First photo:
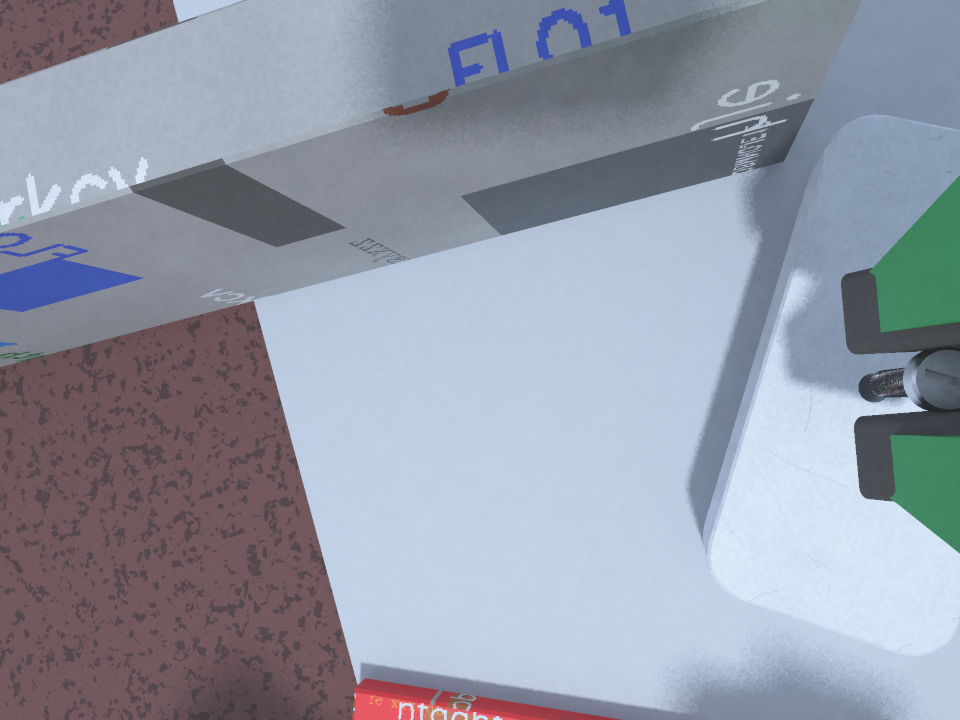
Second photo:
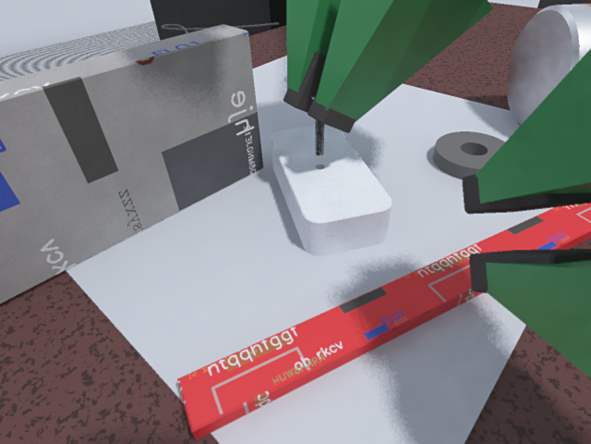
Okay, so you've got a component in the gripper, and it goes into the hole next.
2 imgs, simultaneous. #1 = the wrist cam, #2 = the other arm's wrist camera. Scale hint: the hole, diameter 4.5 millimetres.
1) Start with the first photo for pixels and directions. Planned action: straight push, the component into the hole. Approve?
No. Move the component 0.5 mm toward the bottom of the picture. Then guide it straight in.
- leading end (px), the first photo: (884, 383)
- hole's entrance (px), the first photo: (874, 387)
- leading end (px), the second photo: (319, 154)
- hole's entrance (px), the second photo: (320, 166)
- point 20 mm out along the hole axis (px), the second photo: (320, 126)
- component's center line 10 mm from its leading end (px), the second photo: (319, 134)
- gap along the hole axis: 6.3 mm
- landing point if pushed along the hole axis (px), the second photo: (319, 166)
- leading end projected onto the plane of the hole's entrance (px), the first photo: (873, 384)
